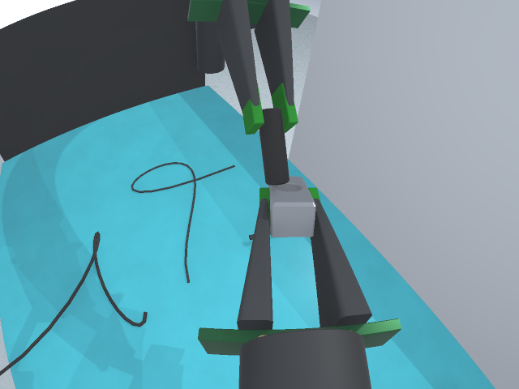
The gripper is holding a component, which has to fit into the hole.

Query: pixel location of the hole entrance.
(288, 187)

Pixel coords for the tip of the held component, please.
(277, 182)

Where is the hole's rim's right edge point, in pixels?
(301, 187)

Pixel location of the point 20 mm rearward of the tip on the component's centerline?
(274, 151)

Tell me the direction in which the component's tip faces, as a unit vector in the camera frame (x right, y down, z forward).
[0.12, 0.97, 0.22]

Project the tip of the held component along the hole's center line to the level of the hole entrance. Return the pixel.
(277, 186)

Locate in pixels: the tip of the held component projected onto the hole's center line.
(289, 183)

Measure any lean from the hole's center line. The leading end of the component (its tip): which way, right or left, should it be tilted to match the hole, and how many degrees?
Left, 8°

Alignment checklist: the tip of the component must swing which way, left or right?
left

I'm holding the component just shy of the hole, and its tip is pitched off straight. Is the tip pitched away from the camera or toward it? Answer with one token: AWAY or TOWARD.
TOWARD

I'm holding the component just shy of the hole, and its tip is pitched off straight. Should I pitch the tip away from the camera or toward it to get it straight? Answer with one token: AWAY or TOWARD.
AWAY
